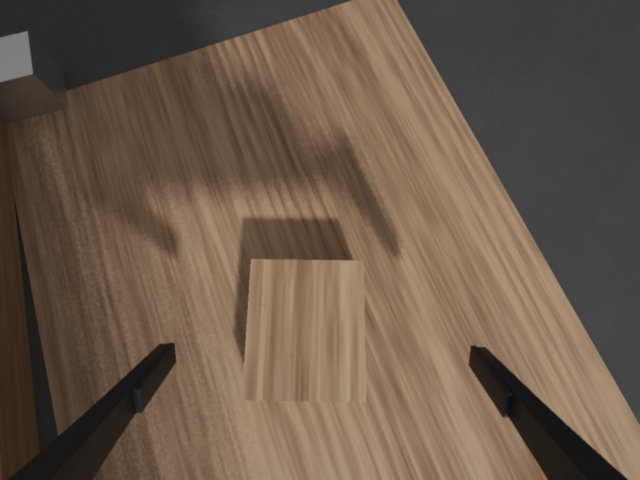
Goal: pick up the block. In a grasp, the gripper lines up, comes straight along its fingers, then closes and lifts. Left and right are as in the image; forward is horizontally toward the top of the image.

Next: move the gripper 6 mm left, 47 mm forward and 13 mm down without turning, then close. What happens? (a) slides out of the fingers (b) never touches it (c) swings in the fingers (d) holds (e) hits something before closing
b
